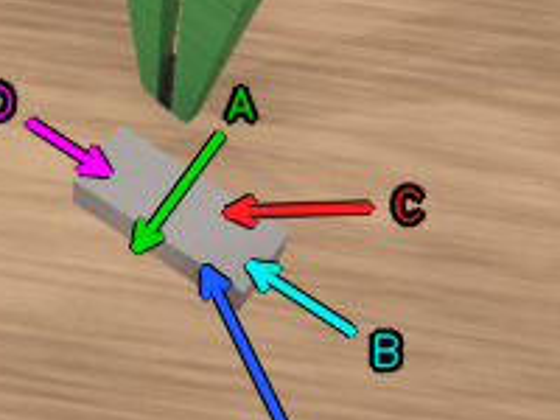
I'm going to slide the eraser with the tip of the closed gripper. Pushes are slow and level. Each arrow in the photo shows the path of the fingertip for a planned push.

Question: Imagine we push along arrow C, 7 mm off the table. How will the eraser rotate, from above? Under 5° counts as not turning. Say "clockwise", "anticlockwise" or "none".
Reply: clockwise
